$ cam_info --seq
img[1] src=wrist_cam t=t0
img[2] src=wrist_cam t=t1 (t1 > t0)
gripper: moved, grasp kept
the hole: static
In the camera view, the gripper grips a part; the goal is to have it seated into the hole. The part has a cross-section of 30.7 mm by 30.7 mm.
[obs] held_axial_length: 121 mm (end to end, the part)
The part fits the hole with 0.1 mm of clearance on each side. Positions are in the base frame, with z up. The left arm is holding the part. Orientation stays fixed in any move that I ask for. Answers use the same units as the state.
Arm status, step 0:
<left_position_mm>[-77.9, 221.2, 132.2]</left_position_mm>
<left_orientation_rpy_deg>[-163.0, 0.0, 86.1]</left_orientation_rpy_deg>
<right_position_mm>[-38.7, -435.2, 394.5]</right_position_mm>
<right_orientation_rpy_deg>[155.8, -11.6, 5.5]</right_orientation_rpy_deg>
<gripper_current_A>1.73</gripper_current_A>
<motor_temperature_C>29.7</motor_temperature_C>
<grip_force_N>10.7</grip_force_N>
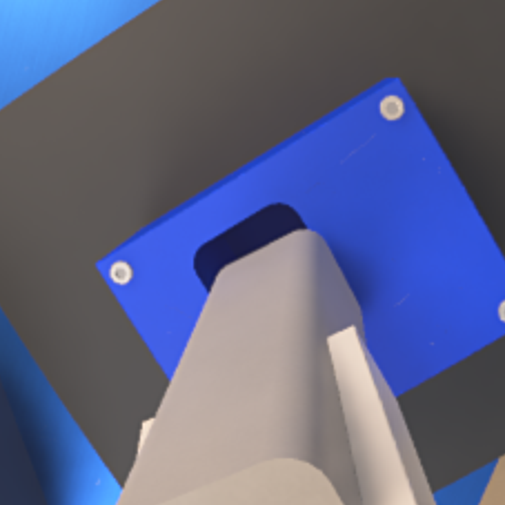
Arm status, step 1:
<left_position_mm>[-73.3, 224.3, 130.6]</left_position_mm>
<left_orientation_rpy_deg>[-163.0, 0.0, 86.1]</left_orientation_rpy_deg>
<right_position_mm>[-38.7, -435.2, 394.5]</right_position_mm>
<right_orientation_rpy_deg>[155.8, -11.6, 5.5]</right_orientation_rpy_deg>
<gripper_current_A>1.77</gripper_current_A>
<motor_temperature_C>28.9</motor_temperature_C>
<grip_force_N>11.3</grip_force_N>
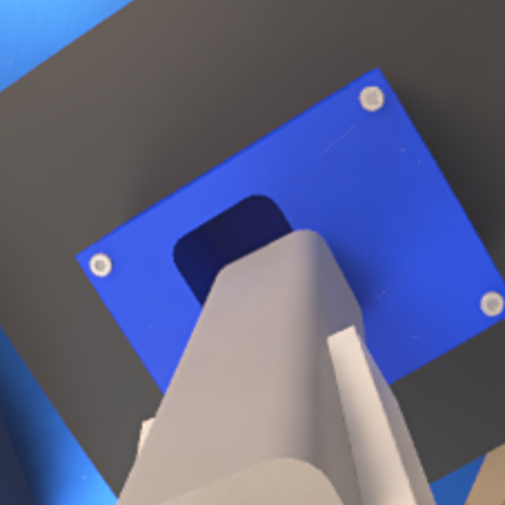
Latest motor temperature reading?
28.9 C
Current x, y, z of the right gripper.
[-38.7, -435.2, 394.5]
